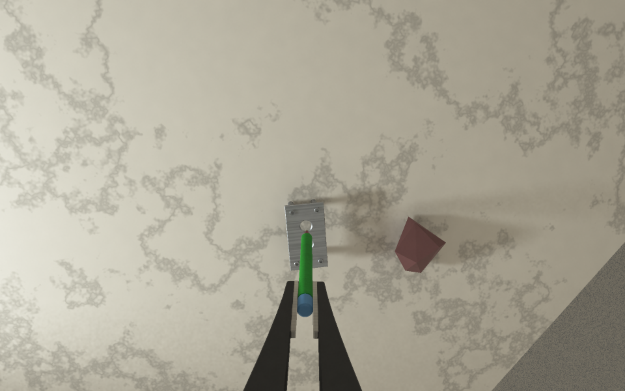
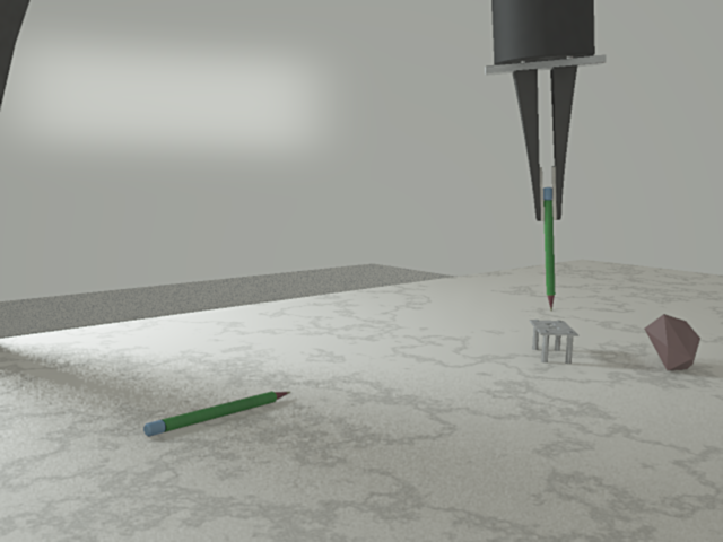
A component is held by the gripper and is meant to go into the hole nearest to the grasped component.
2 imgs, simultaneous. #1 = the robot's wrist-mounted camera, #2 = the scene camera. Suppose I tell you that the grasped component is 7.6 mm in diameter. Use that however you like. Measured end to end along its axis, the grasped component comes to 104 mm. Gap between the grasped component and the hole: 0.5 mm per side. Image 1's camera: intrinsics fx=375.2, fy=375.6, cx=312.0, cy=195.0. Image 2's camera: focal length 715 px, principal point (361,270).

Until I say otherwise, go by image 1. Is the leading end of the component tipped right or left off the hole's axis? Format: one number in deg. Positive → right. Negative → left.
+6
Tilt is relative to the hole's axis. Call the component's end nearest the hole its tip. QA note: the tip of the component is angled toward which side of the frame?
Right
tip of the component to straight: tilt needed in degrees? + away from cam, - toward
+2°
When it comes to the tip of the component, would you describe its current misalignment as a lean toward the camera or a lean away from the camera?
Toward
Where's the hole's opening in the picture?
(305,226)
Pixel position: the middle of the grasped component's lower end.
(306,230)
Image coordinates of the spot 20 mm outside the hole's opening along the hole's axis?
(308,234)
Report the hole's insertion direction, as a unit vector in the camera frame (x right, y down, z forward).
[-0.11, -0.22, 0.97]
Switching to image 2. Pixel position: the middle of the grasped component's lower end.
(551,311)
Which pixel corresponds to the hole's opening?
(550,324)
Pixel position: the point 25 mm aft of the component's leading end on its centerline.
(550,282)
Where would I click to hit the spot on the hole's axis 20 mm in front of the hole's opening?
(552,300)
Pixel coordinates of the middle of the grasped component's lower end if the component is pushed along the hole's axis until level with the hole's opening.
(550,324)
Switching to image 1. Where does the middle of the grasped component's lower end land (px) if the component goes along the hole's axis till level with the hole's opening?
(305,225)
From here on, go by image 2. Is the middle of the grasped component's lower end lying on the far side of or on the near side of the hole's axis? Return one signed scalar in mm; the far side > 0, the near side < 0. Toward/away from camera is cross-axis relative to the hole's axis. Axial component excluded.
+0.3
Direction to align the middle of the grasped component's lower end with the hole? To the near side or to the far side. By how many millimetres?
0.3 mm to the near side
